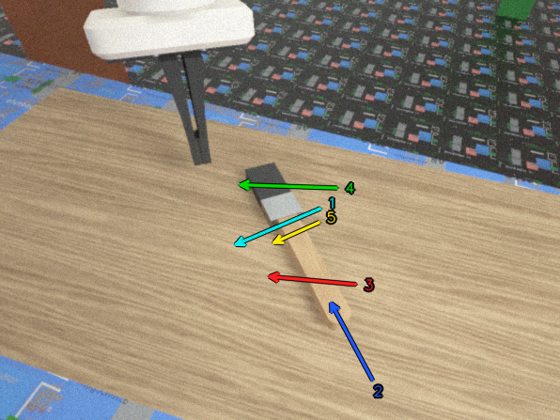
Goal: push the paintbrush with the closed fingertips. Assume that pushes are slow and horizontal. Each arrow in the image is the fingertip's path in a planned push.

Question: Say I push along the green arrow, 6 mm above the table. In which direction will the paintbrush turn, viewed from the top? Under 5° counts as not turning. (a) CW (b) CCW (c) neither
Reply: b

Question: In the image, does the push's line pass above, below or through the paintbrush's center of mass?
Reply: Above it

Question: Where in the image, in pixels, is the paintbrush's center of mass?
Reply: [290, 226]

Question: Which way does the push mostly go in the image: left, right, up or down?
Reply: left

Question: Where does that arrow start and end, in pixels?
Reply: From [336, 187] to [240, 184]
